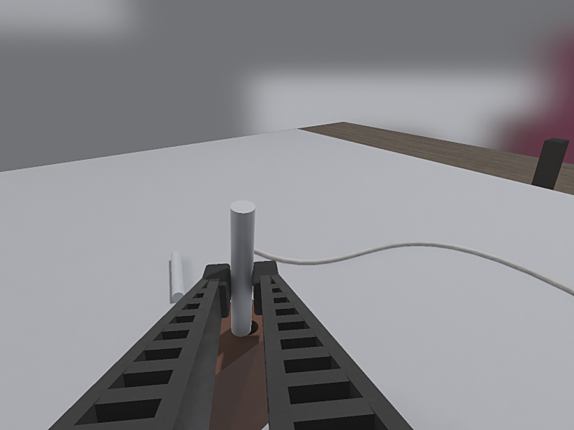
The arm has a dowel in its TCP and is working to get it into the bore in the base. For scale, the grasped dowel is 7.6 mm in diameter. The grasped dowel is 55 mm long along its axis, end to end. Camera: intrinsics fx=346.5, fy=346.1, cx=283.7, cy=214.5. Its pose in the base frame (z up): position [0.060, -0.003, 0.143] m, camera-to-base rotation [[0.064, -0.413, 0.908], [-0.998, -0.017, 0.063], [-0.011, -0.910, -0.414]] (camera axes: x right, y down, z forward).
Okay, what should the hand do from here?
Tilt the dowel's top 4° to the left and 8° away from the viewer, pivoting on its lower end. Shift the dowel 2.5 mm to the right and 1.1 mm away from the viewer. Then guide it straight in.

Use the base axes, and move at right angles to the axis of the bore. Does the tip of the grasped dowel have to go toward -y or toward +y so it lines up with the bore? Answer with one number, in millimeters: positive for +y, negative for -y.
-2.2

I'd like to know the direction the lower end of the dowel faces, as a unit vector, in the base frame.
[0.12, 0.09, -0.99]

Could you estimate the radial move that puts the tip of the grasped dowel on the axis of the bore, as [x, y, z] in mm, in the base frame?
[1.6, -2.2, 0.0]
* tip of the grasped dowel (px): (241,328)
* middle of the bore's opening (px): (247,327)
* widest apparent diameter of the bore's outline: 22 px
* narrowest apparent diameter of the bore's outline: 15 px
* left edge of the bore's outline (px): (236,328)
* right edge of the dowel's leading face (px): (251,327)

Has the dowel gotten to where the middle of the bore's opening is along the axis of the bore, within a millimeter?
yes
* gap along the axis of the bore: 0.7 mm
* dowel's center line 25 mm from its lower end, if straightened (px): (236,274)
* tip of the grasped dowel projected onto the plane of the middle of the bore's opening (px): (241,330)
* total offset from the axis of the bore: 2.7 mm
